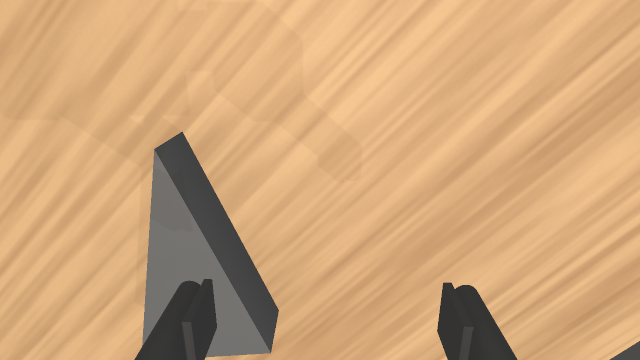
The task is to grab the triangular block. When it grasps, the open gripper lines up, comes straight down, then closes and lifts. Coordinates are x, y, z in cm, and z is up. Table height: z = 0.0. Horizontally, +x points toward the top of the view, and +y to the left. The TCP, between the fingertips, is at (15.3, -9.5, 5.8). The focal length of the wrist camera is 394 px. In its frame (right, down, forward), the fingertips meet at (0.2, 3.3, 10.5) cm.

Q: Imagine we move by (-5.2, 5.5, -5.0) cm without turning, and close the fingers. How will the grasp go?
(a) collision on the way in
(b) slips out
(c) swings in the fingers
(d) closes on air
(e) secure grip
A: a

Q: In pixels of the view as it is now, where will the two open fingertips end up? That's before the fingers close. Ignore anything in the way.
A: (131, 329) and (268, 332)
